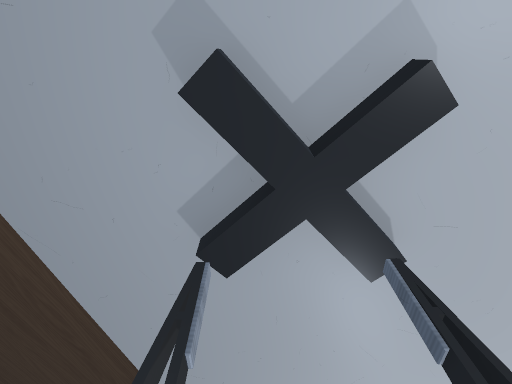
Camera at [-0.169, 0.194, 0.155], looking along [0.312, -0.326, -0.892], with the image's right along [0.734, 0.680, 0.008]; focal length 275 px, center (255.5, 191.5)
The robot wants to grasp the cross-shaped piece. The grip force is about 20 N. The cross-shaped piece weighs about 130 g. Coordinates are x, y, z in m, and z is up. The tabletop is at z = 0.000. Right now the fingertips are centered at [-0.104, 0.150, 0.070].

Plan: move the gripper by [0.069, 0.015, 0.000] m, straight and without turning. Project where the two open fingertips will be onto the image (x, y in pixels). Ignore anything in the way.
[346, 326] and [496, 324]

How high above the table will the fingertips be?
0.070 m

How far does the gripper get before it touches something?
All the way

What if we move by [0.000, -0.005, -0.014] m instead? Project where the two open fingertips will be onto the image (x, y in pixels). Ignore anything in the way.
[207, 253] and [361, 251]

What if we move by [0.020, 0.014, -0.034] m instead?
[266, 227] and [400, 225]

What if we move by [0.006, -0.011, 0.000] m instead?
[205, 289] and [370, 286]

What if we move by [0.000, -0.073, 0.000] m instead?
[117, 352] and [260, 349]
